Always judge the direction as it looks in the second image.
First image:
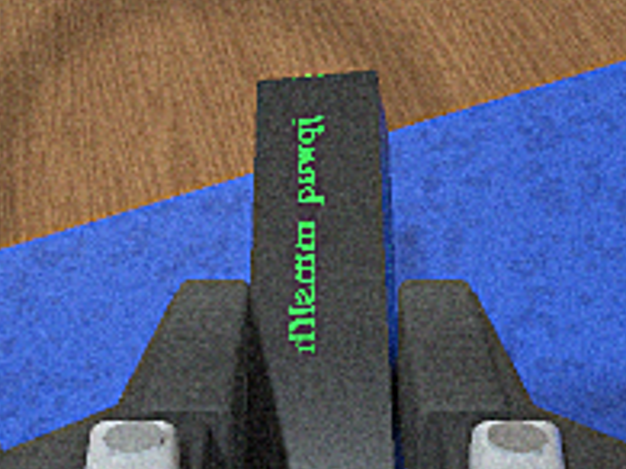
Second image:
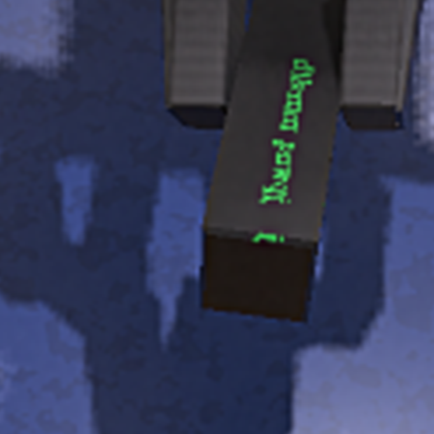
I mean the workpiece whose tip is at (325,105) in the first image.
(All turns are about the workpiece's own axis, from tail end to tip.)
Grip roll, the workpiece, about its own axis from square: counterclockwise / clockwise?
clockwise
